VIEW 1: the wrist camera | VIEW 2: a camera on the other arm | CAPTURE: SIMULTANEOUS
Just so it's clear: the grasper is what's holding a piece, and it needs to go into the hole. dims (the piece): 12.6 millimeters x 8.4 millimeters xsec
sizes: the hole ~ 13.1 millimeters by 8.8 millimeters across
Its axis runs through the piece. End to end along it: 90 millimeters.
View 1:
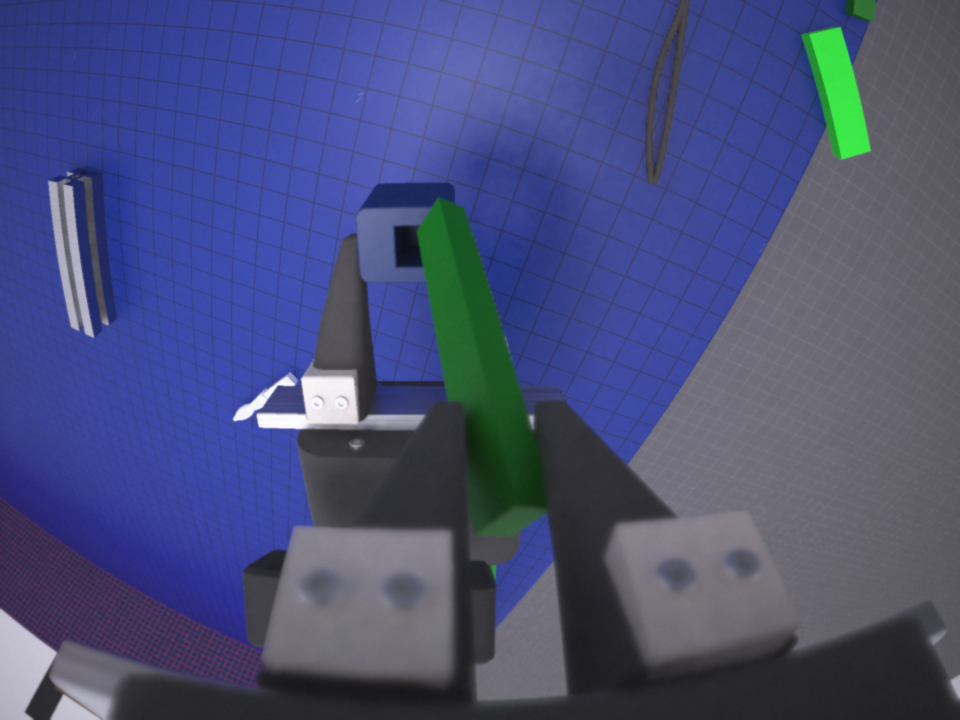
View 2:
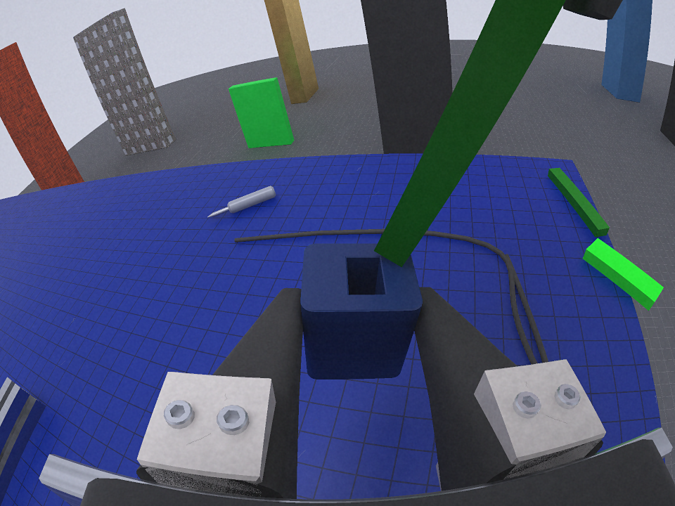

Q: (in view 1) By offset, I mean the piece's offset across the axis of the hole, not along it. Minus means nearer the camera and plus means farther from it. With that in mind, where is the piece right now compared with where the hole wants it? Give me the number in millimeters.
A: -11 mm
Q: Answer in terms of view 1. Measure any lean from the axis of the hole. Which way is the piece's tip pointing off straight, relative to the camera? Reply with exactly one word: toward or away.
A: toward
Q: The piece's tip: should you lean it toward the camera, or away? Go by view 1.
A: away
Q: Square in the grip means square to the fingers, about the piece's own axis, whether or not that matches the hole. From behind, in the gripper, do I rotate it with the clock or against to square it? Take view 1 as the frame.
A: against
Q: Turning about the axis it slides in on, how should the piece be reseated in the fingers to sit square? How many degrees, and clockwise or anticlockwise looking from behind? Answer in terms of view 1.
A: 31 degrees anticlockwise
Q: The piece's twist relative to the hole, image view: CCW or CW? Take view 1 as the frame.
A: CW
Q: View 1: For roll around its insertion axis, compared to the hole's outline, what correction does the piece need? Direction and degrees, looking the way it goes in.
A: Counterclockwise 29°
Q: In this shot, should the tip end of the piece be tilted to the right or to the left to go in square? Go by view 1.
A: It should be tilted to the right.
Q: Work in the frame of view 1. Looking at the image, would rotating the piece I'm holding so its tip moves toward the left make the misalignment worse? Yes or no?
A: Yes
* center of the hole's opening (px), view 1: (409, 247)
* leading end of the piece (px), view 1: (440, 218)
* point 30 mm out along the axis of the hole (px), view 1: (399, 289)
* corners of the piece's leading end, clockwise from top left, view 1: (438, 196), (464, 207), (441, 239), (416, 230)
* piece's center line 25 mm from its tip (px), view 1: (453, 274)
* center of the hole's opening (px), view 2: (365, 274)
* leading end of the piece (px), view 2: (396, 243)
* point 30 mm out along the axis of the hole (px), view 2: (375, 166)
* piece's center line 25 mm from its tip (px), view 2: (433, 180)
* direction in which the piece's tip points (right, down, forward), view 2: [-0.18, 0.51, 0.84]
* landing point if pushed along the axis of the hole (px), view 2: (395, 249)
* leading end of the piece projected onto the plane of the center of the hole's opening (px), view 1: (440, 216)
